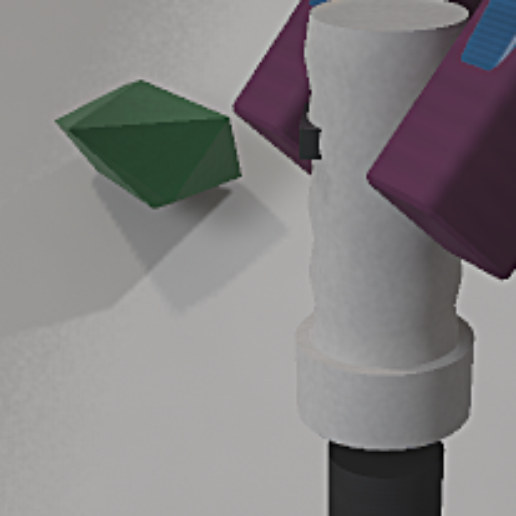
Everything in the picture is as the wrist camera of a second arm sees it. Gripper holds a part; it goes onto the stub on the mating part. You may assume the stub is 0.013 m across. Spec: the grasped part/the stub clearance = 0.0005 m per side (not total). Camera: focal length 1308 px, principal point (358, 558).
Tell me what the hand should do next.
It's lined up and straight, so guide it straight on.
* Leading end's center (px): (383, 408)
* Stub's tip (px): (385, 448)
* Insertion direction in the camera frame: [0.00, 0.82, 0.57]
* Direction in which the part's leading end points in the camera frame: [0.00, 0.82, 0.57]
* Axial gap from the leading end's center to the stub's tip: 5.0 mm
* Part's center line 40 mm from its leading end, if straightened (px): (389, 18)
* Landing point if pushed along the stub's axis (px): (383, 448)
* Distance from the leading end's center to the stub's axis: 0.3 mm
